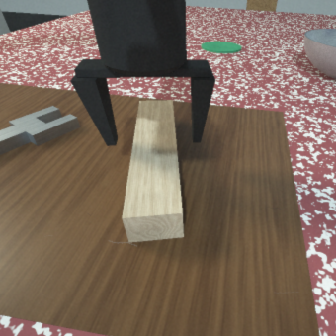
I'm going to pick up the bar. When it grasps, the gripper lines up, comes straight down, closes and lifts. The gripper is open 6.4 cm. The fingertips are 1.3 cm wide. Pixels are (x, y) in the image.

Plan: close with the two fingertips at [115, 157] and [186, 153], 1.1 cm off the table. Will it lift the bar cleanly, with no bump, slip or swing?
Yes
